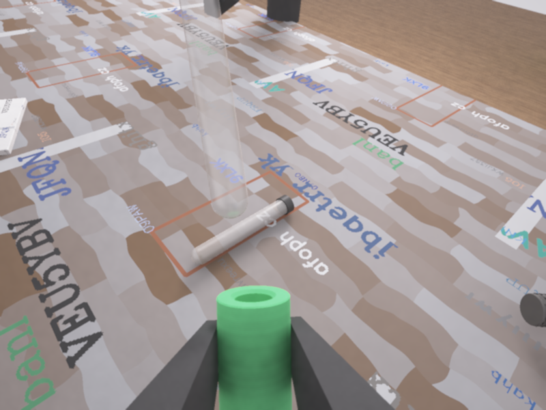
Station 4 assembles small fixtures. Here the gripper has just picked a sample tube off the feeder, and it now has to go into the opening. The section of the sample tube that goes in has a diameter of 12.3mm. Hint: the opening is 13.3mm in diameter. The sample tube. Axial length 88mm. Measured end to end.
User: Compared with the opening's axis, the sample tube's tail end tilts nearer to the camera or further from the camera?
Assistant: nearer
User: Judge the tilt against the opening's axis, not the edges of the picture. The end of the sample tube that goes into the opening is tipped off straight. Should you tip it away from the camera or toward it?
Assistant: toward
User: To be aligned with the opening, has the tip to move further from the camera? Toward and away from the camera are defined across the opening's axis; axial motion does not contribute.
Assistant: yes
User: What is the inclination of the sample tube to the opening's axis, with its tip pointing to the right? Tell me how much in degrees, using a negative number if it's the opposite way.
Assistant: 7
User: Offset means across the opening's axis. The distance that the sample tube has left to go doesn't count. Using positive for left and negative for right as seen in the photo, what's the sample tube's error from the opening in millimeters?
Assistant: +6 mm
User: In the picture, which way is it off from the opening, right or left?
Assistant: left
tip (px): [232, 217]
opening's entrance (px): [253, 295]
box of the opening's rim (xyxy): [234, 289, 272, 301]
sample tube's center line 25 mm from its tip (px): [221, 143]
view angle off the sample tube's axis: 82°
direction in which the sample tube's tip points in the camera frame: [0.14, 0.98, 0.11]
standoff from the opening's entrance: 27 mm
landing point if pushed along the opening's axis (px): [234, 297]
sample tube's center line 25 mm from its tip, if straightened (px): [231, 143]
